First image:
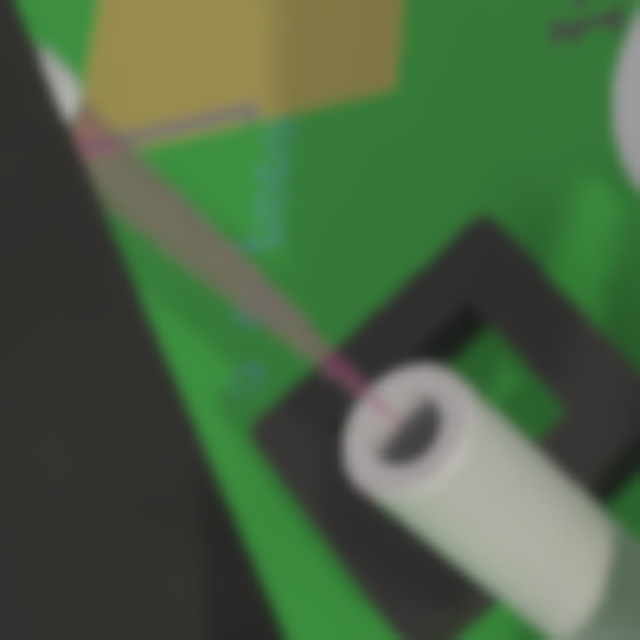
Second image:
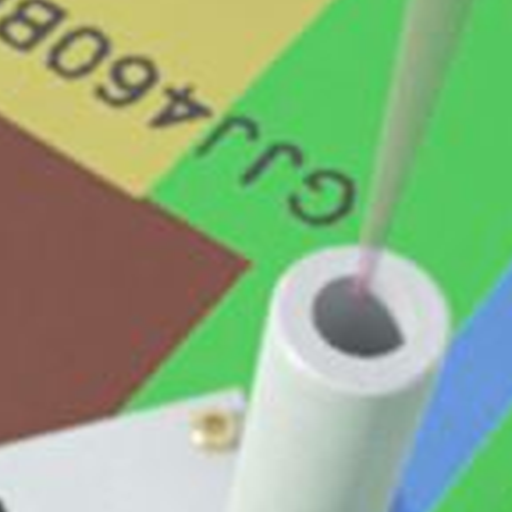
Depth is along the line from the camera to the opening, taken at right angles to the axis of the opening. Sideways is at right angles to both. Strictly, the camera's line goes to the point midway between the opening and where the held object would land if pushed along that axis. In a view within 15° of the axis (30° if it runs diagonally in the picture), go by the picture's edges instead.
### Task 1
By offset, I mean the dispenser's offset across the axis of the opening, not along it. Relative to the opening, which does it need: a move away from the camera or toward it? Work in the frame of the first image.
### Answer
away
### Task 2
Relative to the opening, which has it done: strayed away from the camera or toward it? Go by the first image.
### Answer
toward
